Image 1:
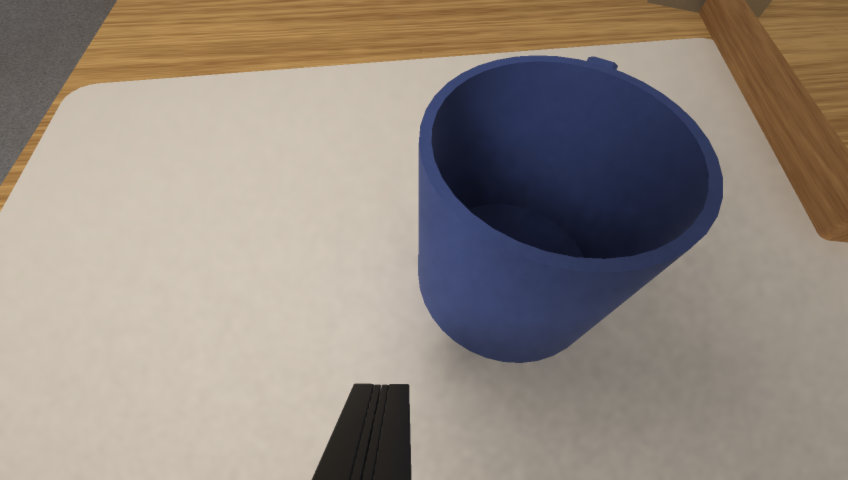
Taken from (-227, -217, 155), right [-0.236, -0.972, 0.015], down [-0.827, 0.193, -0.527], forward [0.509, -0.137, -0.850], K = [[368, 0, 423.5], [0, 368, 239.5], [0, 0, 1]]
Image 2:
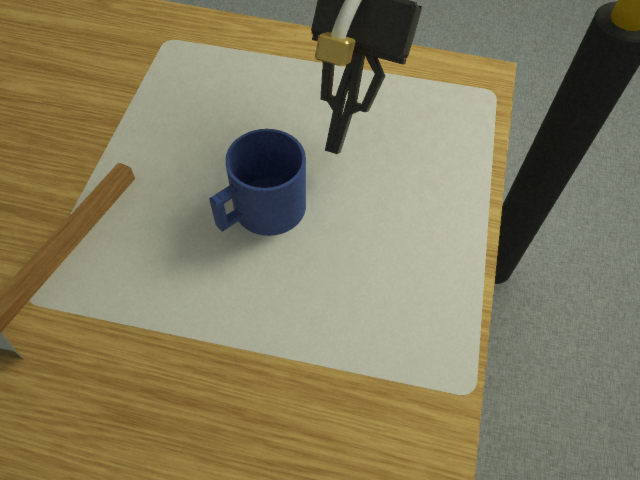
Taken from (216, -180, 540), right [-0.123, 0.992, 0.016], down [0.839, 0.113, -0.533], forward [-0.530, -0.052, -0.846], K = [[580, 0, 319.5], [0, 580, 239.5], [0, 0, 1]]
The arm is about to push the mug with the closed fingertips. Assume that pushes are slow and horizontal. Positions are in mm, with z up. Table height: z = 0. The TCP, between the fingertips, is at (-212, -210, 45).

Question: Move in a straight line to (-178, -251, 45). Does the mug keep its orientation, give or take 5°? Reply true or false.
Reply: true
